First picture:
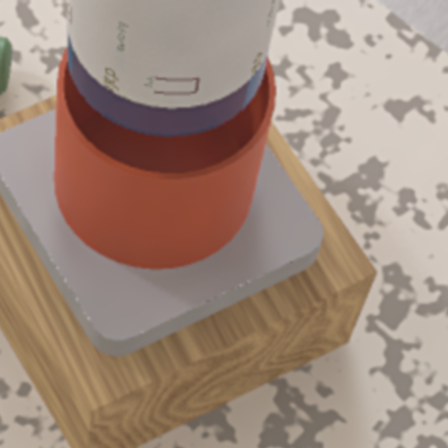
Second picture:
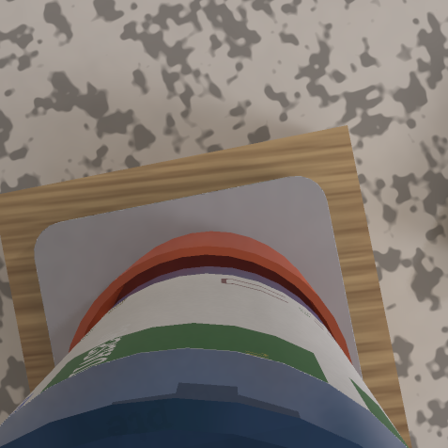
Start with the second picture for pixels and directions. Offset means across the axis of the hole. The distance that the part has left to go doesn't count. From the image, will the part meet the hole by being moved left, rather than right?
Yes

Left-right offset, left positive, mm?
-1 mm

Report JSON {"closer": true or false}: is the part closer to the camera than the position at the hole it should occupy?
{"closer": true}

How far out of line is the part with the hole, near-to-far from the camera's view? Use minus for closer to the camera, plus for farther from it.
-1 mm
